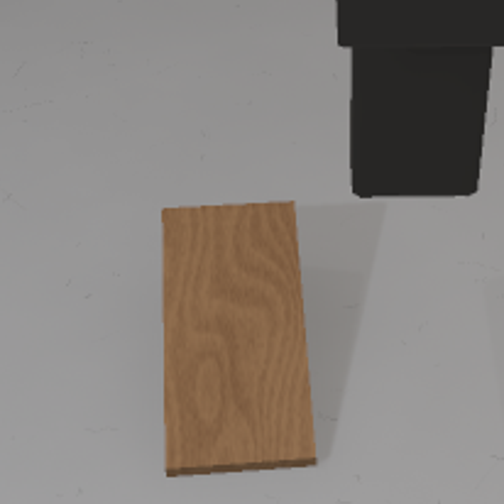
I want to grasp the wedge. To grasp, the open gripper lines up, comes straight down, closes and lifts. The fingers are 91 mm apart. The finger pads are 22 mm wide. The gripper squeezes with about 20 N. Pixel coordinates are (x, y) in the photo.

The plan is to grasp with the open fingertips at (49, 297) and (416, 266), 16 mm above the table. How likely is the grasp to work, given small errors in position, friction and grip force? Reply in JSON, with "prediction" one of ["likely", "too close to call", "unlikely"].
{"prediction": "too close to call"}
